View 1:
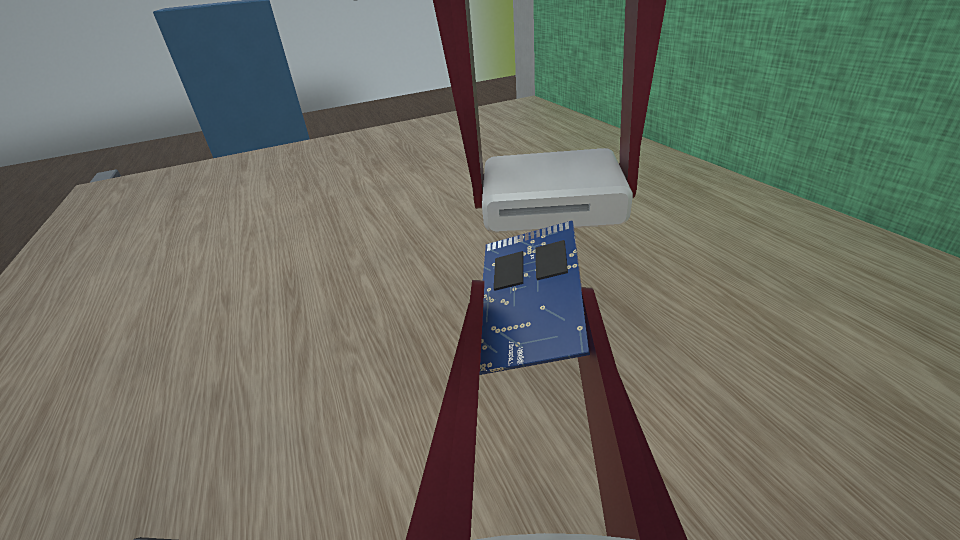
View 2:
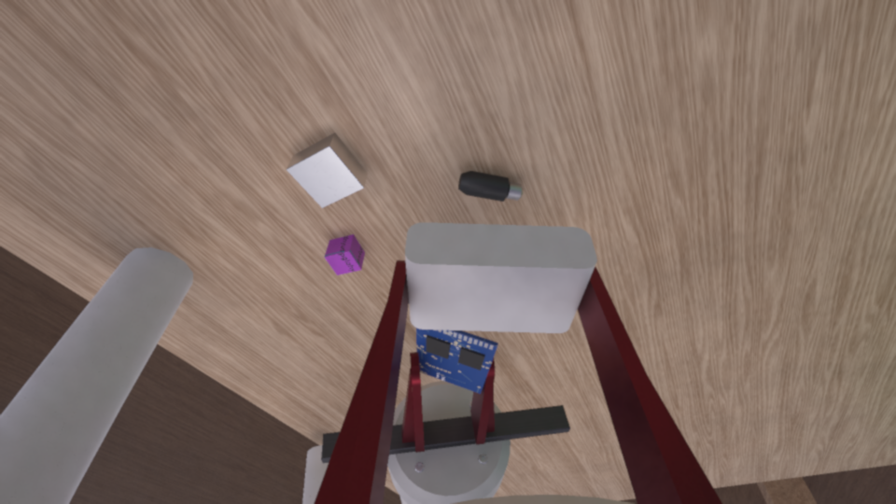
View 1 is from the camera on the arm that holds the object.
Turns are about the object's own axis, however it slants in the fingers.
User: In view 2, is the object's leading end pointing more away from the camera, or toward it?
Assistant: toward
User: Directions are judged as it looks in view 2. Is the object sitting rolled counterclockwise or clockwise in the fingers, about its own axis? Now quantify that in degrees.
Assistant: 26 degrees clockwise
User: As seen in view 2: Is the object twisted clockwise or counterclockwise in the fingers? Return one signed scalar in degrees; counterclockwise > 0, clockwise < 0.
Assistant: -26
